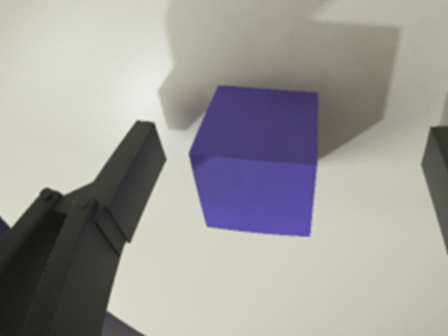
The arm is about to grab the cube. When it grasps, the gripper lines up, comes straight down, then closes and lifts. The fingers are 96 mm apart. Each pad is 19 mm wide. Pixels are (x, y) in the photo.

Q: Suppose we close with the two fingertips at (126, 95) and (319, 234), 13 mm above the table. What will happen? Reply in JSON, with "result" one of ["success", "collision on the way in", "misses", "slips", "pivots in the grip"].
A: {"result": "slips"}
